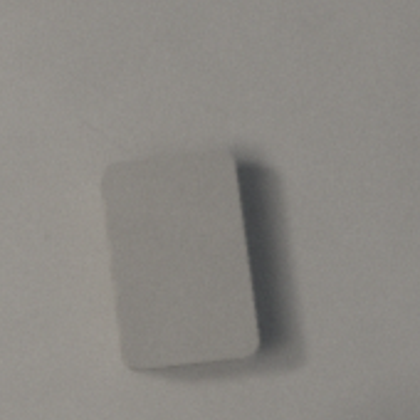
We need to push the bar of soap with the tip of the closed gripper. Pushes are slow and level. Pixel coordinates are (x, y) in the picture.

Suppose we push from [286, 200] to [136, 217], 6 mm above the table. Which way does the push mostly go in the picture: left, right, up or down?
left

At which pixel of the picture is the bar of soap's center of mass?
[177, 261]

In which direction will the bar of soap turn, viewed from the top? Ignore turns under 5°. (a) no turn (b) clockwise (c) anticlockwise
c
